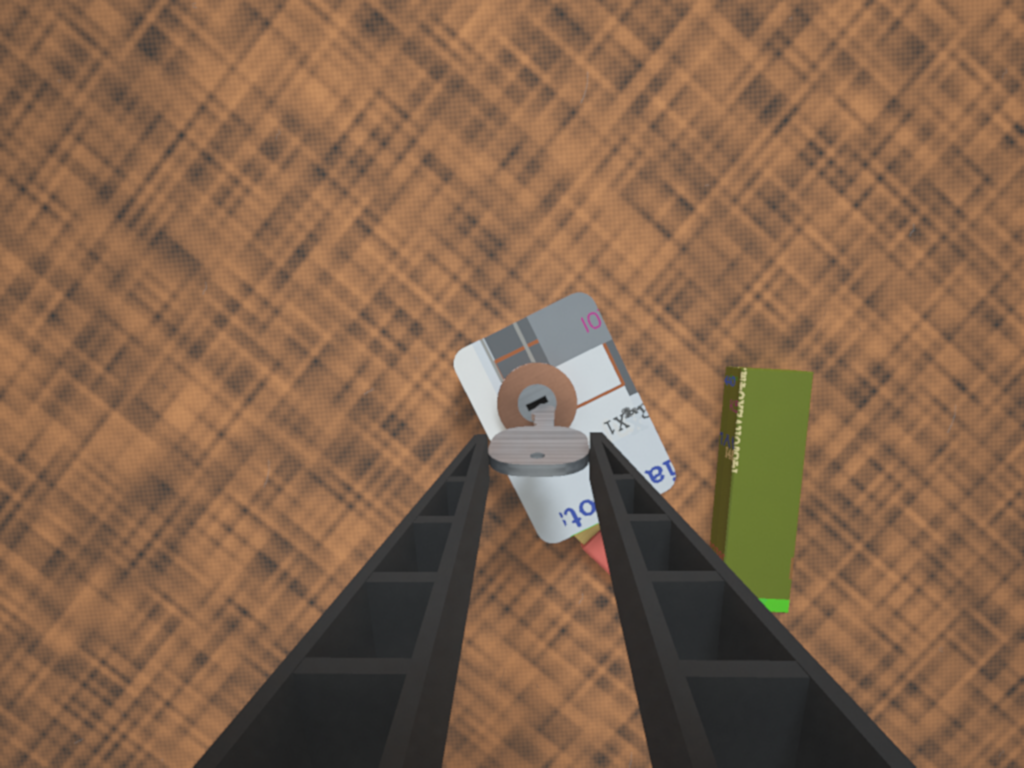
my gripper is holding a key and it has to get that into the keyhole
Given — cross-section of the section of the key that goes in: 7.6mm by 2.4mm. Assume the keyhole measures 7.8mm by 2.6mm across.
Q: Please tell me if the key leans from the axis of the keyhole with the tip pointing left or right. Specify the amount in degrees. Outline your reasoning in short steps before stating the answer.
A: Tip at (543, 407)
50 mm back along its center line: (536, 469)
If it were straight, that would be at (557, 433)
The difference has a component of 20.2 px left
At about 3.97 px/mm, that's 20.2 / 3.97 = 5.1 mm
Its back end leans asin(5.1 / 50) = 6° that way, so its tip points right
=> 6 degrees right
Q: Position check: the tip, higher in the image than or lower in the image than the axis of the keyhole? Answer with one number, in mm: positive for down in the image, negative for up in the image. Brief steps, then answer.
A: Tip at (543, 407), keyhole at (537, 403)
Gap along the axis ≈ 0.5 mm
Pushed straight in, it lands at (543, 407)
Its miss has a component of 3.8 px down in the image
Scale that way ≈ 2.82 px/mm
Offset = 3.8 / 2.82 = 1.3 mm
=> 1.3
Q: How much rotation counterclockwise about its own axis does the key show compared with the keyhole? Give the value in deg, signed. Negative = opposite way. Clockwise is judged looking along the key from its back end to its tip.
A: -24
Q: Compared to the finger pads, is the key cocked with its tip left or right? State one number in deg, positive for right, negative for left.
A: 3
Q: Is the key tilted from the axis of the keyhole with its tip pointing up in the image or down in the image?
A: up
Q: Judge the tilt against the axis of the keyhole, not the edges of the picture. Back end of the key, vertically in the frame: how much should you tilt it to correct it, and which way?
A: 11°, up
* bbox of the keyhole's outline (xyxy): [525, 395, 548, 411]
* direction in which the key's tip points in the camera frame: [0.10, -0.27, 0.96]
